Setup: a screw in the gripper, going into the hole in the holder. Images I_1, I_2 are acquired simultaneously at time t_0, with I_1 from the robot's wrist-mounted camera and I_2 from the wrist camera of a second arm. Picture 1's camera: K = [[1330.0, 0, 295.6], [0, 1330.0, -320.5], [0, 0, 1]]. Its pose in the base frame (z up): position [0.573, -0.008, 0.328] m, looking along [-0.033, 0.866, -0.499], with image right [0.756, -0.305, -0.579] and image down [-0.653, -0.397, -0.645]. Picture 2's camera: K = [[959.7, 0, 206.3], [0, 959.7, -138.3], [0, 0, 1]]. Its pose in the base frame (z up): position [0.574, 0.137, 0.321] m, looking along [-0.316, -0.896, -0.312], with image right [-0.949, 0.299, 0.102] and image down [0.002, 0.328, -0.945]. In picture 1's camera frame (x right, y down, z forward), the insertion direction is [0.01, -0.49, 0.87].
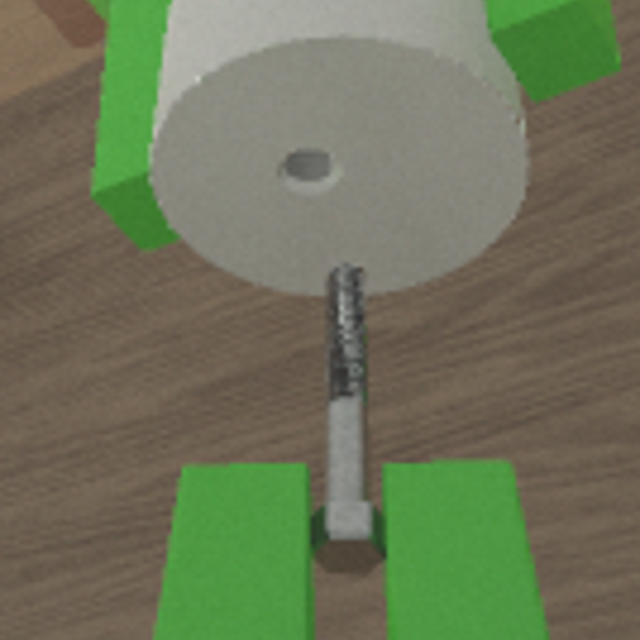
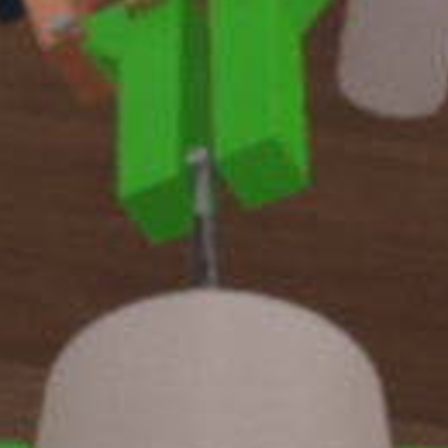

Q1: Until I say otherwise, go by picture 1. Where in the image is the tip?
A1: (346, 274)

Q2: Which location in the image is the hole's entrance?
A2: (309, 171)

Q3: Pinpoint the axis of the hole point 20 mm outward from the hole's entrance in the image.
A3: (309, 398)

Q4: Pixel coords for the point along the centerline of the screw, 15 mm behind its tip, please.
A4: (348, 471)

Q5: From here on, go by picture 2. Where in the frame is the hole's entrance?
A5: (234, 398)

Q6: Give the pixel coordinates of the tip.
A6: (201, 298)

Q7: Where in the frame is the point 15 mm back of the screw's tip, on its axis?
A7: (205, 193)

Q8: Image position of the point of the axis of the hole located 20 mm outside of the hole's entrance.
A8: (232, 235)

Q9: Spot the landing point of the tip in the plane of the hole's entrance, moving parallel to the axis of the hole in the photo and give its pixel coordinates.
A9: (199, 396)

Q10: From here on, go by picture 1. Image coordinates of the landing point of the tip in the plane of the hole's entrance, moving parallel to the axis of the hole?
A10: (343, 157)

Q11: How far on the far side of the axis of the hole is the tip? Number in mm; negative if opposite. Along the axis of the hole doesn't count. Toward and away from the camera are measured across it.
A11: -1.8

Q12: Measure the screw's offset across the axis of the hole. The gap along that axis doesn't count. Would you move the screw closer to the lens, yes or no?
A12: No

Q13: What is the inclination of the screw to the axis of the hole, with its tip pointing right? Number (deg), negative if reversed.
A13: 1.1
